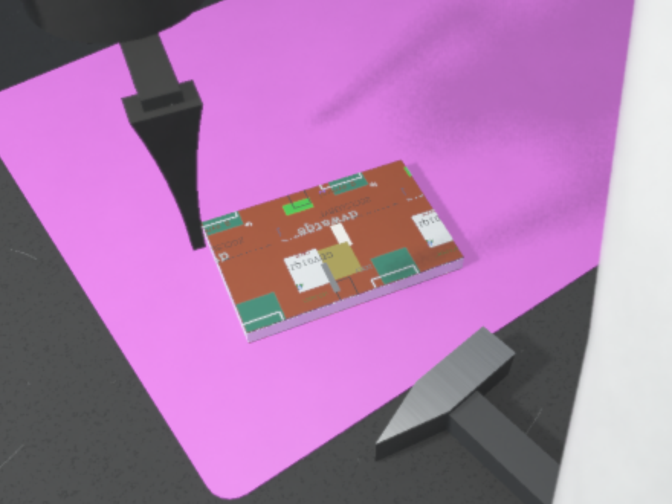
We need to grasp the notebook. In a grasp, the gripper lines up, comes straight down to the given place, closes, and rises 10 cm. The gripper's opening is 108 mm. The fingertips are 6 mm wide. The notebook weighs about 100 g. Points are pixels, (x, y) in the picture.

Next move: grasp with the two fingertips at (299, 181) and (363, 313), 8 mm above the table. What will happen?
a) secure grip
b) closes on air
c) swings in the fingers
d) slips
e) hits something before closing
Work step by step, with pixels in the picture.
Way in: clear.
The fingers overlap it by 4 mm from their tips.
Width at the pads: 85 mm
Once gripped, the pads press on it head-on.
Weight: about 100 g
Center of mass: (330, 245), 2 mm horizontally from the middle of where it's gripped
The pads can hold that.
Answer: a
